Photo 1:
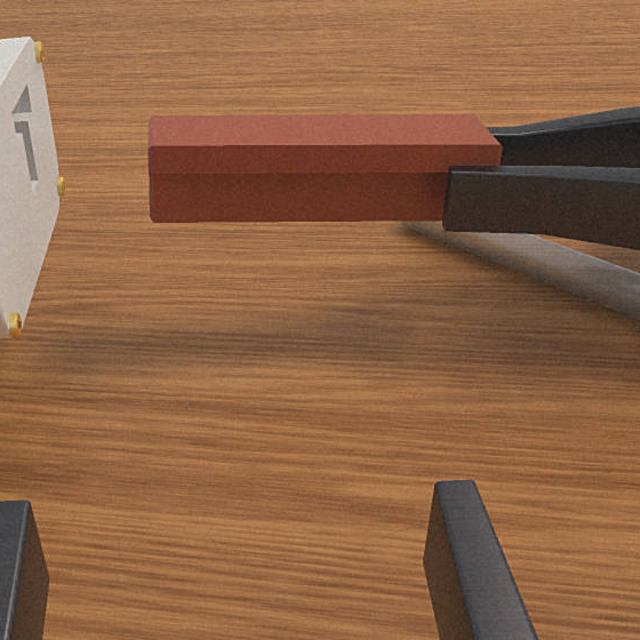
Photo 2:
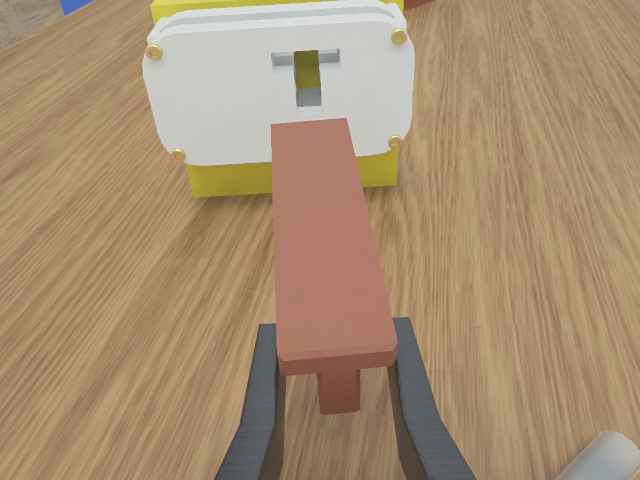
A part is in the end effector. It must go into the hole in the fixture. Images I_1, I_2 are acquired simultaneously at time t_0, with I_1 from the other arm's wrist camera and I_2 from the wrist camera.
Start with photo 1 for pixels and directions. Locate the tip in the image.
(149, 173)

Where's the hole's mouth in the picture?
(27, 143)

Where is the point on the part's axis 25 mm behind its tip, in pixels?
(254, 173)

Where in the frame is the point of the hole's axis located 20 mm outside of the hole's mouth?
(113, 136)

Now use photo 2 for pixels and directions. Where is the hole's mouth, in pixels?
(307, 84)

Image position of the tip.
(310, 151)

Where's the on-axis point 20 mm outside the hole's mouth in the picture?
(309, 110)

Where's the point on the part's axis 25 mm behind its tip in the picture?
(317, 204)

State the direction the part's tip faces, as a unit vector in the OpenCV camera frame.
[-0.08, -0.67, 0.74]

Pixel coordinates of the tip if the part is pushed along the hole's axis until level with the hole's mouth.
(308, 112)

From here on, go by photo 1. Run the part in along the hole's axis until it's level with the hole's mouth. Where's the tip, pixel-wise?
(34, 182)

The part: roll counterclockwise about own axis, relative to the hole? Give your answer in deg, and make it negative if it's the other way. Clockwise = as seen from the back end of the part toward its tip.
0

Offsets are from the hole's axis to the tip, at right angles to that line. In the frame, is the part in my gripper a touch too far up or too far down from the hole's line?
down

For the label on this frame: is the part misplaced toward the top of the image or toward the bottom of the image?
Bottom

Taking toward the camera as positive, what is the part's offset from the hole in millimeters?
-3 mm

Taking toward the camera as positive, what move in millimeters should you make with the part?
3 mm

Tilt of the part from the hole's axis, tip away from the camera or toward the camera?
toward

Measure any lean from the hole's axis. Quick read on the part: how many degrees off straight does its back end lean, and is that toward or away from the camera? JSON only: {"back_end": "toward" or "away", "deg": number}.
{"back_end": "away", "deg": 4}

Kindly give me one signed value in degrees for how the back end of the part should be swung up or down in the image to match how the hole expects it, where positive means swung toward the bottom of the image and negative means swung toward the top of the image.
-4°
